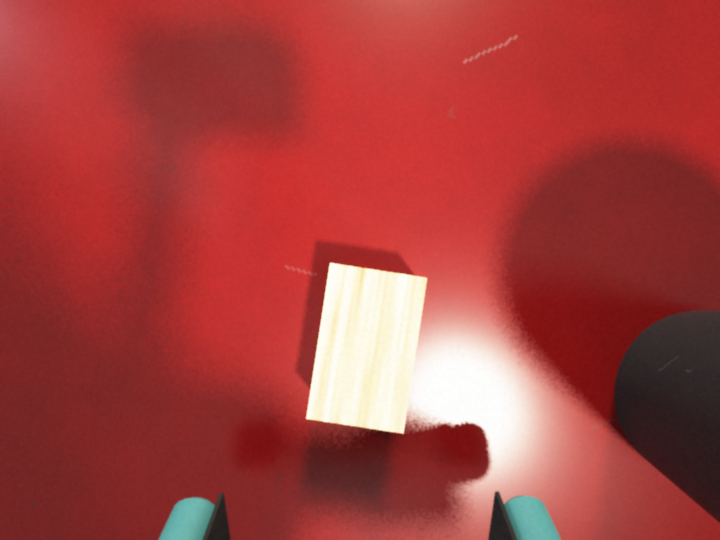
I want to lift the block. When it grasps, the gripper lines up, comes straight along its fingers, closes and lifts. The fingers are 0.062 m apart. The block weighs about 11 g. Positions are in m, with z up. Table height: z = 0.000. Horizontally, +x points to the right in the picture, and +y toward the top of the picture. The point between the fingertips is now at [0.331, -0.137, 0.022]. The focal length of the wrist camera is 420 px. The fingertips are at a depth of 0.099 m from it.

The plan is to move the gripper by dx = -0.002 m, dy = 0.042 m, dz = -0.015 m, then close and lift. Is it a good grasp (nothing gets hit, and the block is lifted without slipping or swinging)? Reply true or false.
true

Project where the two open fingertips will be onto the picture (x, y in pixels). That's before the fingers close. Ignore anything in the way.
[239, 330] and [467, 329]

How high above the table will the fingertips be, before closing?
0.006 m

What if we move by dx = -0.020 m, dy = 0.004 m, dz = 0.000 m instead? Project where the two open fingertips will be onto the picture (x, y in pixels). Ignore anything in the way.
[144, 502] and [407, 500]

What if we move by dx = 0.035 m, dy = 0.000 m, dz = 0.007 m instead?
[376, 538] and [659, 536]

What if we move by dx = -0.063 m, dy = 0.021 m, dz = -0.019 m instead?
[24, 405] and [245, 404]
